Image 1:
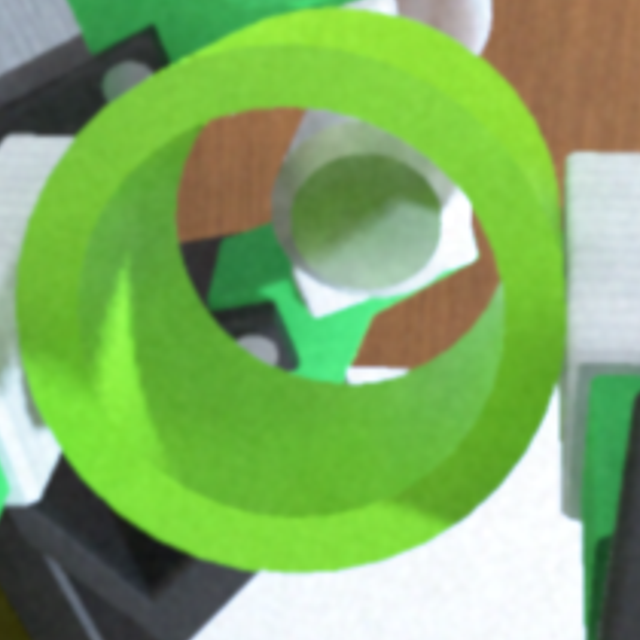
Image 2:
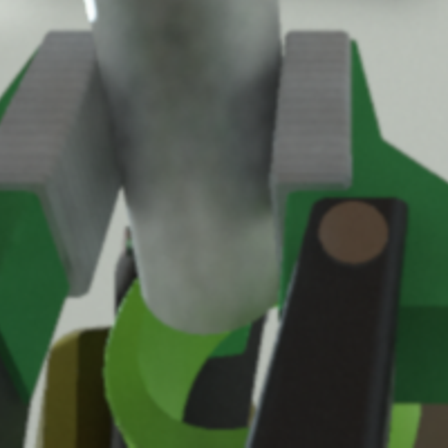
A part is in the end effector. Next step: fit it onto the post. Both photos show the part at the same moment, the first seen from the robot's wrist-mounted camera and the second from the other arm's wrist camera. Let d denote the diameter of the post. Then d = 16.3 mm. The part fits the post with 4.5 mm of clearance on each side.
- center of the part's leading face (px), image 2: (251, 308)
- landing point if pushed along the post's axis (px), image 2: (248, 278)
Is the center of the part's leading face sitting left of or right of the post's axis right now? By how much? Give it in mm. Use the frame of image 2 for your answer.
right, 2.9 mm
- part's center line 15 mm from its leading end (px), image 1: (295, 309)
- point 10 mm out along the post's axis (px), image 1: (350, 294)
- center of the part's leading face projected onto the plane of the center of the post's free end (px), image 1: (352, 192)
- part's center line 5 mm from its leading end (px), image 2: (262, 338)
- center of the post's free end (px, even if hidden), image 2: (221, 276)
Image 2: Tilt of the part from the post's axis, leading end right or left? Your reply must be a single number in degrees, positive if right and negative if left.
-10
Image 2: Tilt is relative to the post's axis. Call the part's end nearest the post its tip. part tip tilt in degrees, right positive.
-10
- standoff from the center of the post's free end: 4.8 mm
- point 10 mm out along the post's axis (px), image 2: (228, 339)
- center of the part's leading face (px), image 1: (343, 222)
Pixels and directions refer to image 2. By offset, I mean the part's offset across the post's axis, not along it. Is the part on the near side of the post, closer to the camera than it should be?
Yes
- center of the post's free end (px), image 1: (367, 223)
